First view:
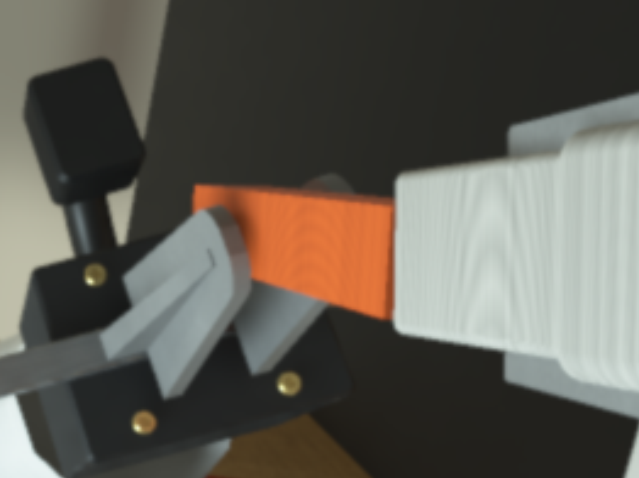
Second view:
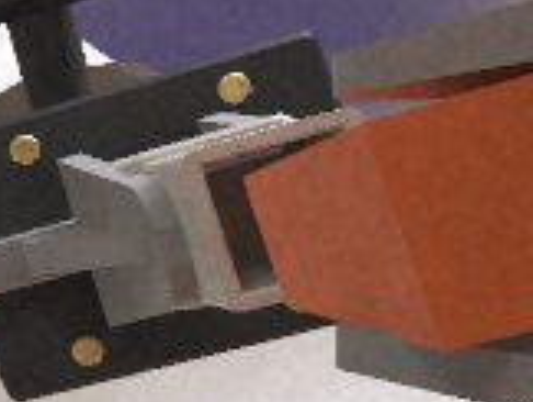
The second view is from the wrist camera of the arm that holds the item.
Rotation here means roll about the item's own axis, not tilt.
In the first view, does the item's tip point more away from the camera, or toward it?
toward
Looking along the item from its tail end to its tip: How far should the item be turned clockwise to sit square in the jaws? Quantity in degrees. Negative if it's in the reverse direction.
16
